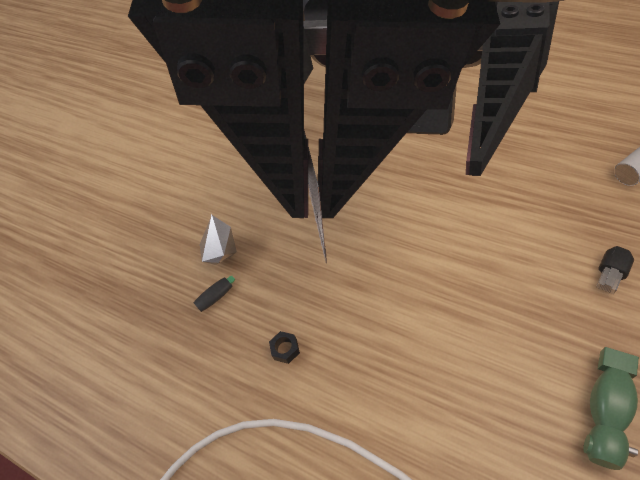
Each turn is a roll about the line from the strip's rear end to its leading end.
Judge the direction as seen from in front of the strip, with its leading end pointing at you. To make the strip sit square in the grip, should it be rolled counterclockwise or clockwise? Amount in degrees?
Counterclockwise, 12°
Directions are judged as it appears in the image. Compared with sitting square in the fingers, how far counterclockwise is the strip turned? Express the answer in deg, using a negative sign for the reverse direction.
12
